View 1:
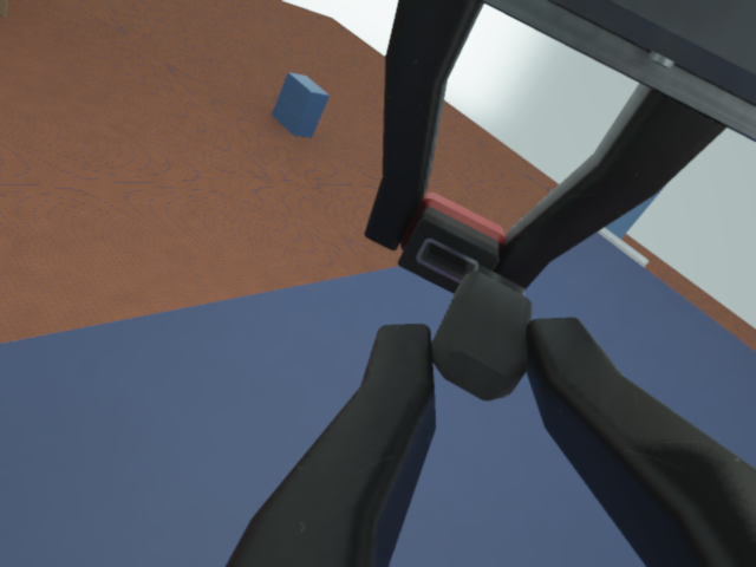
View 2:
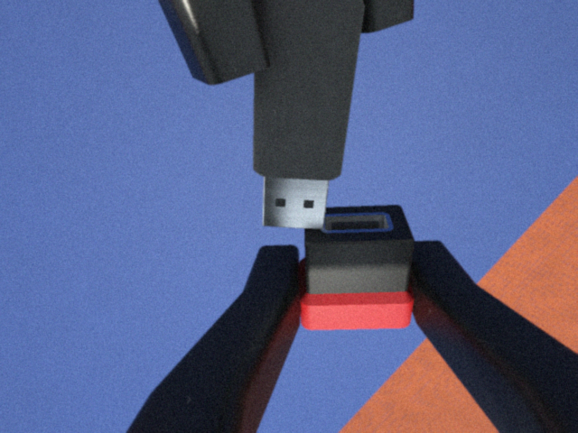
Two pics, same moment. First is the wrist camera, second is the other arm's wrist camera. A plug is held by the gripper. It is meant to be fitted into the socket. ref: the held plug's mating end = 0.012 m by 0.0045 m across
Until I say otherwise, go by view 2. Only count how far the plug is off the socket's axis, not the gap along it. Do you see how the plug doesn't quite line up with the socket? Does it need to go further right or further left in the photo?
It needs to go further right.
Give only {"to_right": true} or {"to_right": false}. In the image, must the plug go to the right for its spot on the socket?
{"to_right": true}
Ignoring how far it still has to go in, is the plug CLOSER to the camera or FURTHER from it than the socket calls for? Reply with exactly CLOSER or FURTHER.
CLOSER
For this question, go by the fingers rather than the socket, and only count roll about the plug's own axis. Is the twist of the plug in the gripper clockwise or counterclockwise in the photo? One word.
clockwise
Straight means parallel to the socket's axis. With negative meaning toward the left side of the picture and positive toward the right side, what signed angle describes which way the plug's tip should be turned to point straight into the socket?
+6°
